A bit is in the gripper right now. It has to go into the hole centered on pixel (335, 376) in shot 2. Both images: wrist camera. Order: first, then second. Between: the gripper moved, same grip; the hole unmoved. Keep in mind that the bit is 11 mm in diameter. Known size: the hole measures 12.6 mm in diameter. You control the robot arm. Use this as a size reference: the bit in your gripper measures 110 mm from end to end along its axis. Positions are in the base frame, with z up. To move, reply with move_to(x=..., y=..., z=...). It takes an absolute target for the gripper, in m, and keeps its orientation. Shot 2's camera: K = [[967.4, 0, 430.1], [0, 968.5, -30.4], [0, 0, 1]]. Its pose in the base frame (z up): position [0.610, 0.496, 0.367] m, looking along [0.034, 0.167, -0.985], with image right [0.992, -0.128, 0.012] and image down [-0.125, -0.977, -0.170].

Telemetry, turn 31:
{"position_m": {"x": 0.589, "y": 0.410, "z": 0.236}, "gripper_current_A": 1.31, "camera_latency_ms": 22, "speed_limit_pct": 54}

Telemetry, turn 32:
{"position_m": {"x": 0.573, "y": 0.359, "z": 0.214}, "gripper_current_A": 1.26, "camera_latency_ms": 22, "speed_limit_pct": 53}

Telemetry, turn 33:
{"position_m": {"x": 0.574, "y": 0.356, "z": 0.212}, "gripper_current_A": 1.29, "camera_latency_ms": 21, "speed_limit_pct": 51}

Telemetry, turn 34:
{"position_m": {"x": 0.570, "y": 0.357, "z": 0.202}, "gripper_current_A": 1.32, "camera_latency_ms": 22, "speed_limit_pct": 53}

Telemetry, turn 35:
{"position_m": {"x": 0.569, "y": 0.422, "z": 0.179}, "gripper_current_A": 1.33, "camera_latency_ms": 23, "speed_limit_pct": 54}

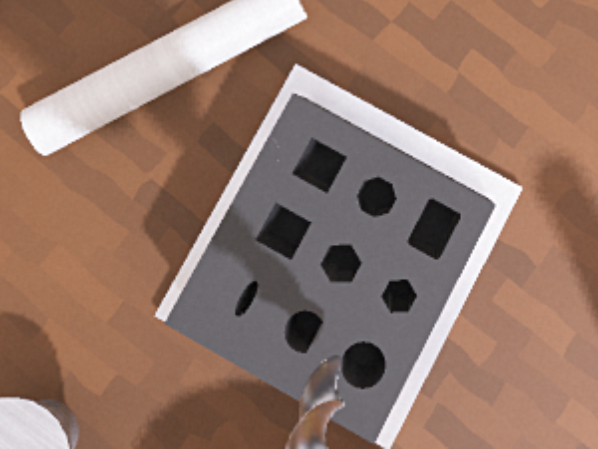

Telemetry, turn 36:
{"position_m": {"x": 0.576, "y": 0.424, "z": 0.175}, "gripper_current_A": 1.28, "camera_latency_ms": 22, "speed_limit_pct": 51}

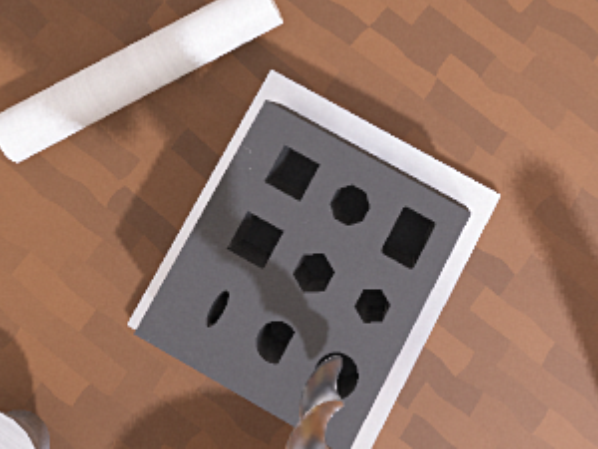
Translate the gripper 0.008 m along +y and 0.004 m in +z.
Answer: move_to(x=0.576, y=0.432, z=0.179)
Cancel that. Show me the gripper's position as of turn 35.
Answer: {"x": 0.569, "y": 0.422, "z": 0.179}
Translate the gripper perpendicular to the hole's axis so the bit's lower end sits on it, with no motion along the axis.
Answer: move_to(x=0.576, y=0.421, z=0.175)
